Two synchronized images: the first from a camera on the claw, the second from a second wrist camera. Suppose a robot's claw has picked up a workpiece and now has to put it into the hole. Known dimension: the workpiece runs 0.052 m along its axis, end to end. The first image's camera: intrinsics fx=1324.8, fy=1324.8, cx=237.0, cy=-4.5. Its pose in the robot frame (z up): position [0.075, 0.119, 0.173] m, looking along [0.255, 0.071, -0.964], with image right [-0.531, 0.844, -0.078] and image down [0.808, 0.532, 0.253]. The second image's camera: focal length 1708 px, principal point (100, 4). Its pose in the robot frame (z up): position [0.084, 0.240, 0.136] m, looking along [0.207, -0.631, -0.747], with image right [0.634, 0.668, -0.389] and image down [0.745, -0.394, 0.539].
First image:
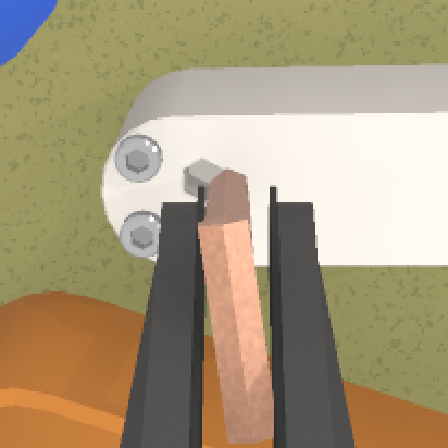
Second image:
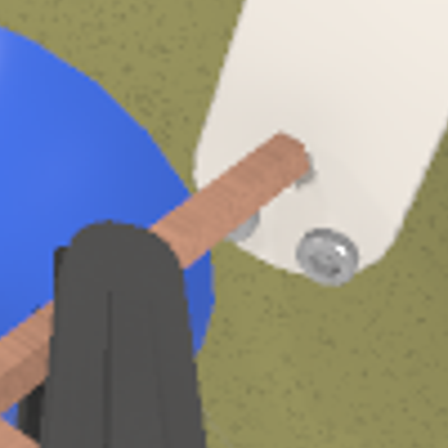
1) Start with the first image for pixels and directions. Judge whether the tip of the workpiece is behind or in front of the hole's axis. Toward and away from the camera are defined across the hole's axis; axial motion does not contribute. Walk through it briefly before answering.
The first image: tip at (230, 188), hole at (202, 181)
The second image: tip at (288, 155), hole at (286, 167)
Let g be the gap along the axis, d the offset away from the first image's camera, and s the offset to the right in the first image
s ≈ 3.6 mm
In the first image it looks -0.1 mm out along the axis: 0.4 g + 0.92 d - 0.02 s = -0.1
In the second image it looks -1.2 mm out along the axis: 0.68 g + 0.14 d - 0.72 s = -1.2
Solving: g = 2.3 mm, d = -1.0 mm
Answer: In front
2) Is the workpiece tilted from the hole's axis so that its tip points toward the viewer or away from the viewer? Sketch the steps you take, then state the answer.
Tip at (230, 188)
50 mm back along its center line: (226, 251)
If it were straight, that would be at (184, 400)
The difference has a component of 142.5 px toward the viewer
At about 9.77 px/mm, that's 142.5 / 9.77 = 14.6 mm
Its rear end leans asin(14.6 / 50) = 17° that way, so its tip points away from the viewer
Answer: Away
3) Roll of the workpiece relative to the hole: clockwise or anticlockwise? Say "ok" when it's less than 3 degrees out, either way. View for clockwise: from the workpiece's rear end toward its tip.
Anticlockwise
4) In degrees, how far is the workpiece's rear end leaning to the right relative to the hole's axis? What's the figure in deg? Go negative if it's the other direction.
1
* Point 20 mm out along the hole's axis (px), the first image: (185, 248)
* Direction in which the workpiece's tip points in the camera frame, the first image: [0.00, 0.03, 1.00]
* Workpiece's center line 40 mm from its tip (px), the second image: (20, 361)
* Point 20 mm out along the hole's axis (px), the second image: (217, 304)
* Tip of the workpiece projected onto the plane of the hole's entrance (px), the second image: (295, 140)
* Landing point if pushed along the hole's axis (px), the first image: (231, 181)
